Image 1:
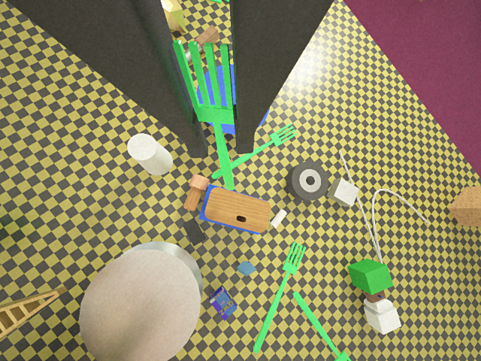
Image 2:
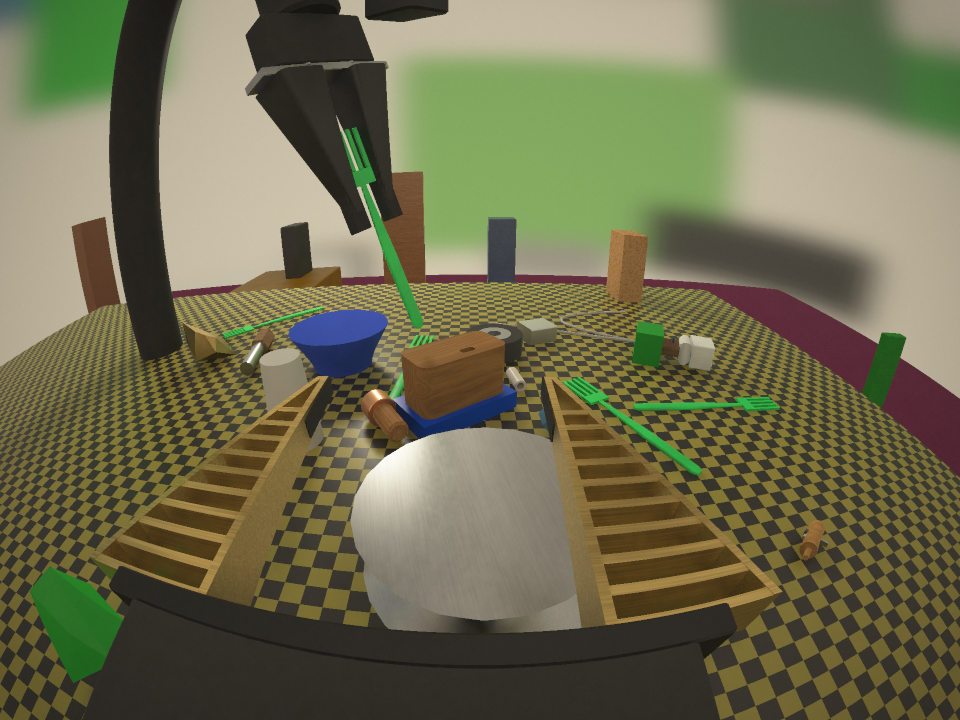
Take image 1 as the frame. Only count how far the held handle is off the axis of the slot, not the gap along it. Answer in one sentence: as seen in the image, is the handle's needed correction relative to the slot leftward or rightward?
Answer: Its needed correction is rightward.
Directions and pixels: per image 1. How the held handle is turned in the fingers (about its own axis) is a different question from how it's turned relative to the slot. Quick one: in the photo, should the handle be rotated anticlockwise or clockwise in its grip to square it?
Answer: It should be rotated anticlockwise in its grip.
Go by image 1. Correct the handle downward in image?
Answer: Yes
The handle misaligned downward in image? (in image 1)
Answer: No
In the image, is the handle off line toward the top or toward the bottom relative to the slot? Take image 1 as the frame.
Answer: Toward the top
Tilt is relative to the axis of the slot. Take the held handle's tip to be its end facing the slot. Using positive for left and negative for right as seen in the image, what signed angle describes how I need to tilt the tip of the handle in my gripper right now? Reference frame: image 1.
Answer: 11°
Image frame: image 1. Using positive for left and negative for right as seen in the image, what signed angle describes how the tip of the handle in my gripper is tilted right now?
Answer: -11°
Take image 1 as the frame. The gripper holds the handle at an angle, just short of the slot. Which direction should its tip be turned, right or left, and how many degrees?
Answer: Left, 11 degrees
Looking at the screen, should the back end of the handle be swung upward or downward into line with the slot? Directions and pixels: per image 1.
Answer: downward
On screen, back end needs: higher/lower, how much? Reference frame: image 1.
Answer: Lower, 15°
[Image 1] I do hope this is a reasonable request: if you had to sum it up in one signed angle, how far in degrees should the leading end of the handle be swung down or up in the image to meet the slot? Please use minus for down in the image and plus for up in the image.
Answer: +15°
